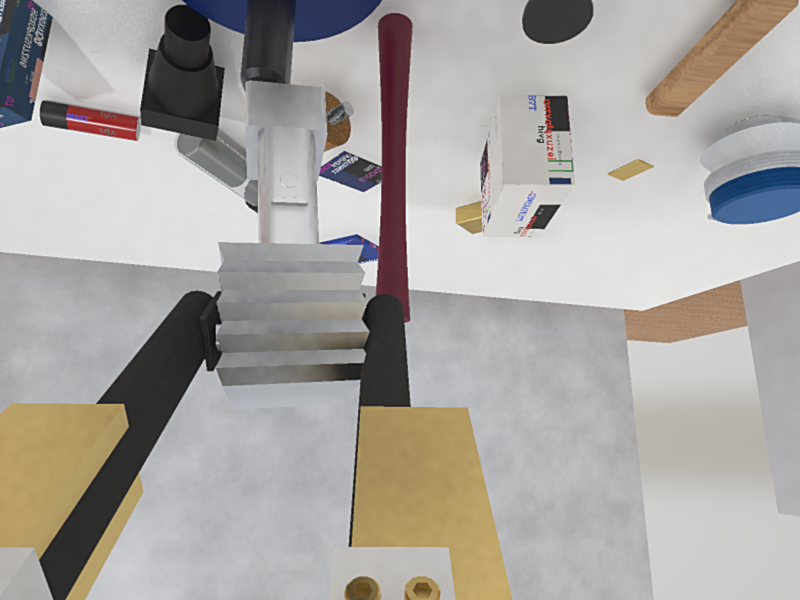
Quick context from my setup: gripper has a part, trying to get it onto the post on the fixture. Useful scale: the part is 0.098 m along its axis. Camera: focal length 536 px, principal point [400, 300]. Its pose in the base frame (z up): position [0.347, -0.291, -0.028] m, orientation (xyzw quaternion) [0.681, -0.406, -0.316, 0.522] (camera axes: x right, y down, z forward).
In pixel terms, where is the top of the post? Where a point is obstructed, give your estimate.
[265, 94]

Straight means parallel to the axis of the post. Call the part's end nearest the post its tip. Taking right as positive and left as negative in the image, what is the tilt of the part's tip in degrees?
-4°

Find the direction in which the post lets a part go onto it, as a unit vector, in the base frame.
[0.00, 0.00, -1.00]

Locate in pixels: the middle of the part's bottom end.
[284, 115]

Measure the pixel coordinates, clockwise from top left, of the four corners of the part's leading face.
[245, 79], [325, 87], [315, 144], [247, 139]

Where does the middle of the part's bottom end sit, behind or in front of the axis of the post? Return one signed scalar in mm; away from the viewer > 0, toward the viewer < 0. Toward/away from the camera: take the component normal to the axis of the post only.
1

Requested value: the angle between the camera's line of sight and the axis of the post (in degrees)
55 deg

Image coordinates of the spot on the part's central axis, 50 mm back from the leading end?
[287, 247]

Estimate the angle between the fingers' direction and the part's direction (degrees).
48 deg

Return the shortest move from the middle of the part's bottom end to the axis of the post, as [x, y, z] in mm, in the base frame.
[-1.0, 6.8, 0.0]

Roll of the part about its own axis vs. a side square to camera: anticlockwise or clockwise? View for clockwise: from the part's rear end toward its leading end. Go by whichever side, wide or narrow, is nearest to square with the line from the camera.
Clockwise

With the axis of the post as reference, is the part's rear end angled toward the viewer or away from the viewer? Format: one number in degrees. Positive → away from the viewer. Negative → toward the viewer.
-3

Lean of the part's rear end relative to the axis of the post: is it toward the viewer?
Yes

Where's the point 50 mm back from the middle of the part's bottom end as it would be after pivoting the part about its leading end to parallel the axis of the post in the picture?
[274, 249]

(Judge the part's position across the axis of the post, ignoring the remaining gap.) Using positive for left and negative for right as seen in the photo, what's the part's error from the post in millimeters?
-7 mm

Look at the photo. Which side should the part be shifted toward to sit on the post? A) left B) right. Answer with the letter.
A

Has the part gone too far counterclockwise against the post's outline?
No

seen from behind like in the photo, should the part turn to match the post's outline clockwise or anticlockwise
anticlockwise

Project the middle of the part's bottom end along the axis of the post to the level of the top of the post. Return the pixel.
[285, 98]

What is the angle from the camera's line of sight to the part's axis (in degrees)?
54 deg

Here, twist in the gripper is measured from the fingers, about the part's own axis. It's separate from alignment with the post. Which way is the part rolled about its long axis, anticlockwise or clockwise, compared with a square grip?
Clockwise

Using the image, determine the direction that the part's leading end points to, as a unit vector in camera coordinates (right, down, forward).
[-0.08, -0.95, 0.29]
